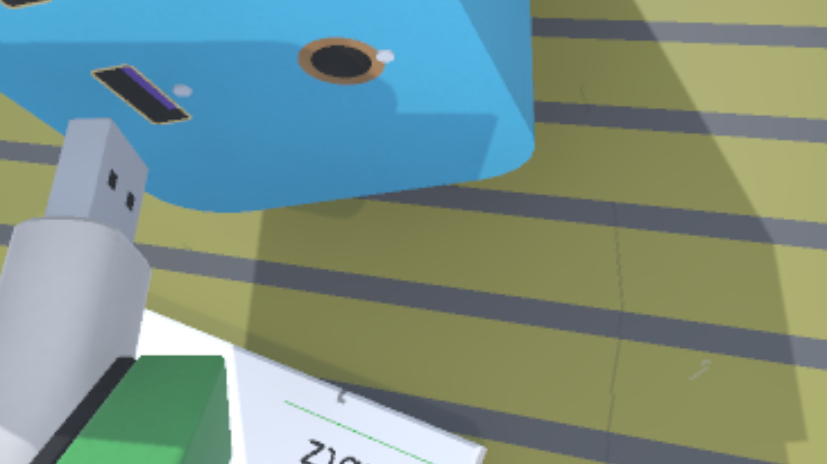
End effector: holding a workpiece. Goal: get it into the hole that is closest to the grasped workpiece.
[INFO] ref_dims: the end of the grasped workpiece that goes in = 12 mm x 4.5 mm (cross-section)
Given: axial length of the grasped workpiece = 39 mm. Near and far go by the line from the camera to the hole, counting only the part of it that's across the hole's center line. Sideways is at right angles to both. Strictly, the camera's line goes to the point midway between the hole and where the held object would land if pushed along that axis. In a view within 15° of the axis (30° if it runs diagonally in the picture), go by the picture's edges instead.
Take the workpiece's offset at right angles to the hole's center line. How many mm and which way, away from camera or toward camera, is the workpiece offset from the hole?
2.4 mm toward the camera.
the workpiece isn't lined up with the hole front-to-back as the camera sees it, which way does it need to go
back, away from the camera
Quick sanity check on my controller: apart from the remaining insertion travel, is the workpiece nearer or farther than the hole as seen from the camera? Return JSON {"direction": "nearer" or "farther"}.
{"direction": "nearer"}
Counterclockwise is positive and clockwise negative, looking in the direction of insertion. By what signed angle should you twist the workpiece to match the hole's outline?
+16°
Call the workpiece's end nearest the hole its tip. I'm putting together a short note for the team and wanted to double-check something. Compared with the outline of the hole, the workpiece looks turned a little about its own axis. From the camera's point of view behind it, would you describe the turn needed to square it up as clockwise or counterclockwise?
Counterclockwise
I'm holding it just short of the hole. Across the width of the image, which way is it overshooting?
To the left.
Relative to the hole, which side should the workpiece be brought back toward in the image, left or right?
Right
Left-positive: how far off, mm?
2.1 mm
